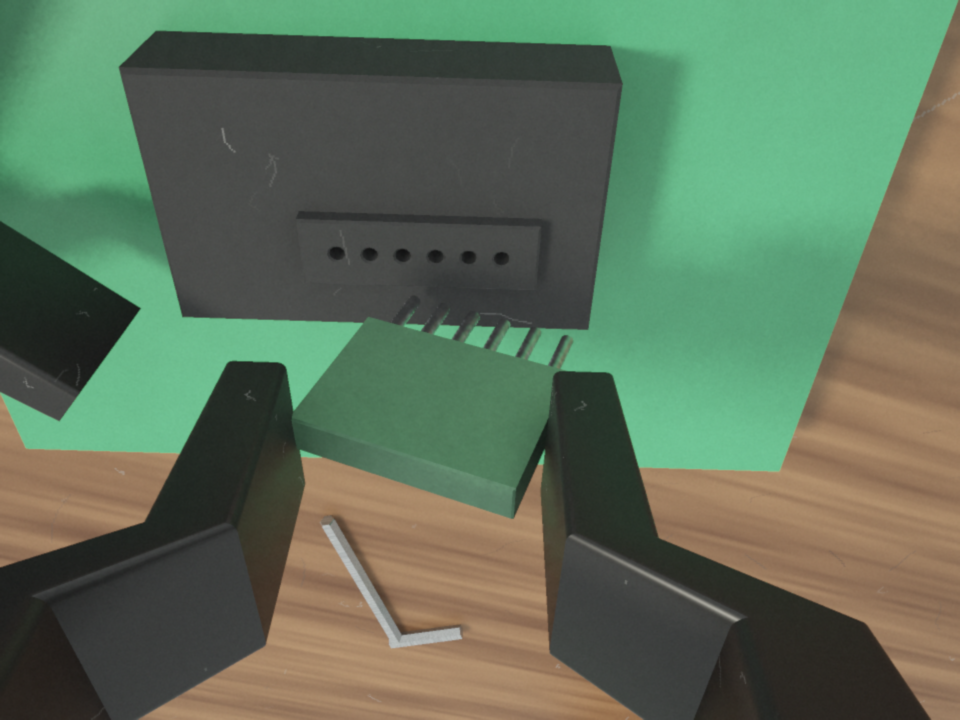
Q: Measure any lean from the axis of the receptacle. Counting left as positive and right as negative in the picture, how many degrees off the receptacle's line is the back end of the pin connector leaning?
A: 20°
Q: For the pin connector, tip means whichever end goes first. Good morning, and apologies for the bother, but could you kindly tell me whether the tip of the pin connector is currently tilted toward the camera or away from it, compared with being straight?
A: Toward
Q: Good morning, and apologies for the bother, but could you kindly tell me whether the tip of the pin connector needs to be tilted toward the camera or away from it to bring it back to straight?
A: Away
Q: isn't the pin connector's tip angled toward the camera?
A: yes
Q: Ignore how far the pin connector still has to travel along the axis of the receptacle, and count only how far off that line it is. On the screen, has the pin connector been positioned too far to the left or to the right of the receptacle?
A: It has been positioned too far to the right.
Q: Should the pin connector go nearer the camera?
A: Yes
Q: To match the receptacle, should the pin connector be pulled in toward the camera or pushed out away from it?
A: Pulled in
